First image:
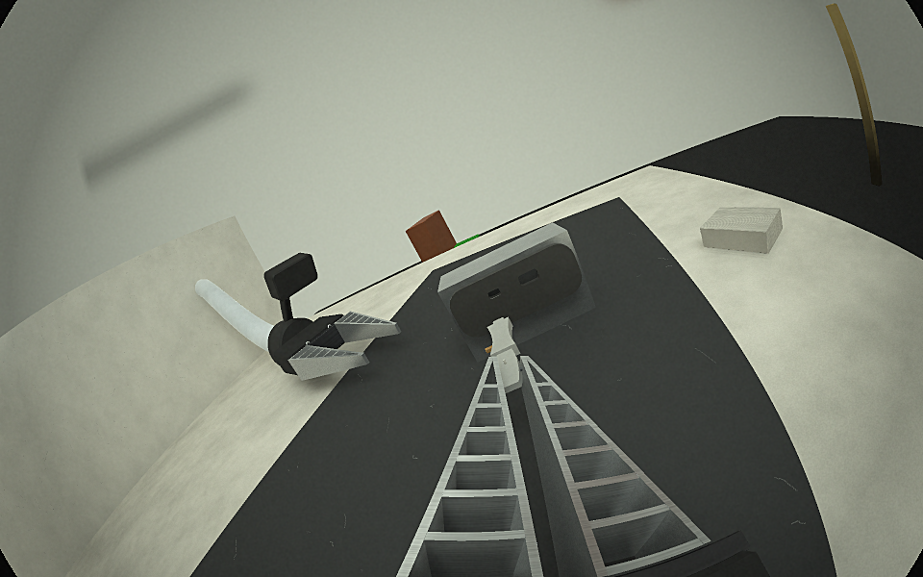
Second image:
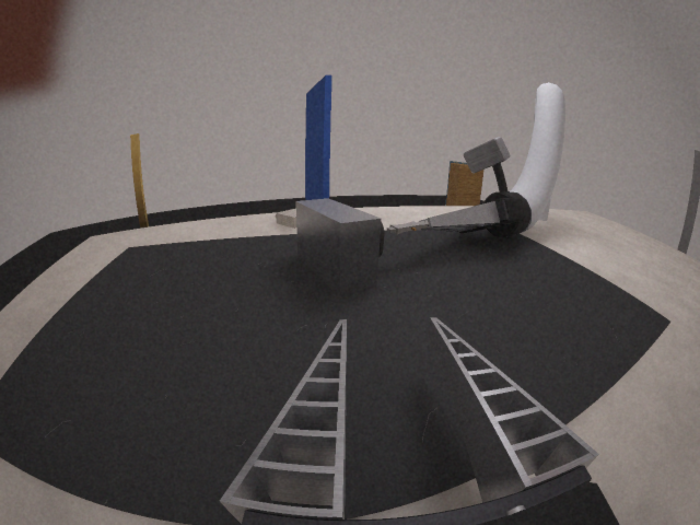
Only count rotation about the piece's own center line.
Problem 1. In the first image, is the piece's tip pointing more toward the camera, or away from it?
Away

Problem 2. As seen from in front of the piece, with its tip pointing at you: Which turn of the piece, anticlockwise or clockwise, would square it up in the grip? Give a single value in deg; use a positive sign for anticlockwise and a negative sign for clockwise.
28

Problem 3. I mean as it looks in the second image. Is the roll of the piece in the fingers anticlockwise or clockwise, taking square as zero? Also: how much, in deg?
28° clockwise
